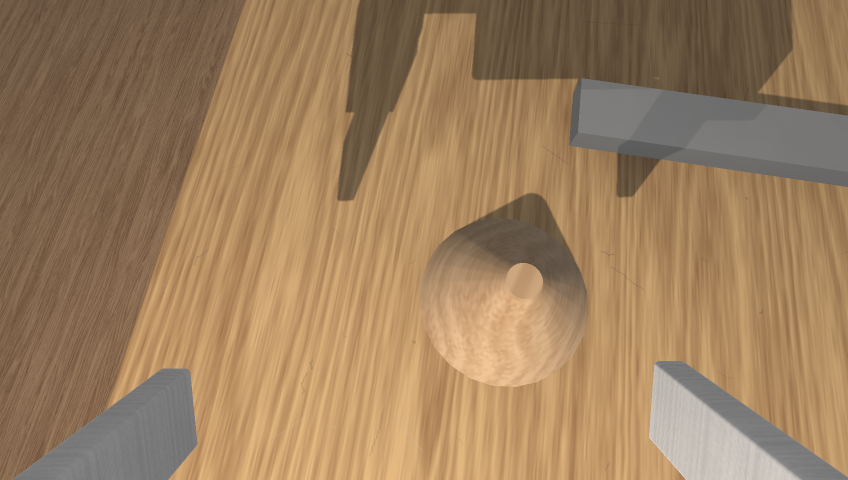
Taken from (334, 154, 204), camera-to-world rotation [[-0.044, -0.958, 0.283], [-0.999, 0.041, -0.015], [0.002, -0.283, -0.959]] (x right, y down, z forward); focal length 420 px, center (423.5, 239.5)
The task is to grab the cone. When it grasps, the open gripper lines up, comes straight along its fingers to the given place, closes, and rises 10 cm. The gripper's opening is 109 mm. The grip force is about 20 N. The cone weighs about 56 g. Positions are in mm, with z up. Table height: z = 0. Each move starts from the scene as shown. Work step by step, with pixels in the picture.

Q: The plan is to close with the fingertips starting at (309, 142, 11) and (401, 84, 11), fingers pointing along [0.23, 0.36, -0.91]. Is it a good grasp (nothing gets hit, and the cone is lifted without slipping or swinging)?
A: Open fingertips: (454, 424) and (561, 214)
Their height above the table: 11 mm
Way in: clear.
The fingers overlap it by 29 mm from their tips.
They meet a corner or a slope.
That's too steep for friction to hold.
Answer: No

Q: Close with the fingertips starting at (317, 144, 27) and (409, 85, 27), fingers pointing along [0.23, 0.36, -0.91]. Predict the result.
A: Open fingertips: (451, 406) and (567, 185)
Their height above the table: 27 mm
Way in: clear.
The fingers overlap it by 18 mm from their tips.
They meet a corner or a slope.
That's too steep for friction to hold.
Answer: It slips out of the fingers as they lift.
